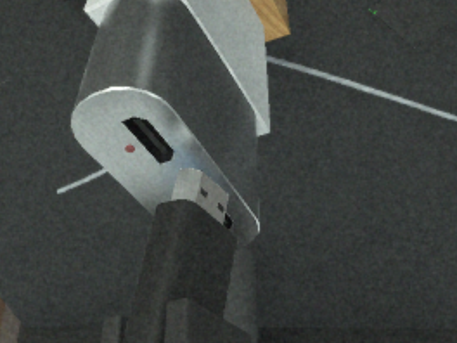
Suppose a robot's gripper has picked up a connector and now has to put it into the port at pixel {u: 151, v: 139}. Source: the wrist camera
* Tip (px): [207, 184]
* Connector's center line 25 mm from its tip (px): [182, 296]
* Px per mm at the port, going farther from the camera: 3.5
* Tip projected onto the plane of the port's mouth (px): [208, 171]
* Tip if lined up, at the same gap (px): [149, 153]

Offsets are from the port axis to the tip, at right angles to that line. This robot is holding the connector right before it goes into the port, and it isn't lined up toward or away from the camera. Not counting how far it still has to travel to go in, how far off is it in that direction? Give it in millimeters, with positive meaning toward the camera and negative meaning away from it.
-8 mm

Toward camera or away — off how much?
8 mm away from the camera.

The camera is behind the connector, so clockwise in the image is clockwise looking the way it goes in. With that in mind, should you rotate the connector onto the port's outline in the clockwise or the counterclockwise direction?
Rotate it in the clockwise direction.

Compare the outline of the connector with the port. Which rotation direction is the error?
Counterclockwise

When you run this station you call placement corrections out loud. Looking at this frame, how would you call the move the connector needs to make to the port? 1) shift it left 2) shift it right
1

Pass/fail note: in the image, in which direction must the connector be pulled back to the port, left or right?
Left

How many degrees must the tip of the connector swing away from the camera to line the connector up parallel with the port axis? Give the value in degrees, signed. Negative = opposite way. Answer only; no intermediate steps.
10

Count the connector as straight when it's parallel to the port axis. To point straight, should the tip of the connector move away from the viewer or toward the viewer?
away

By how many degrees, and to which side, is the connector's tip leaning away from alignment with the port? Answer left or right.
8 degrees, right
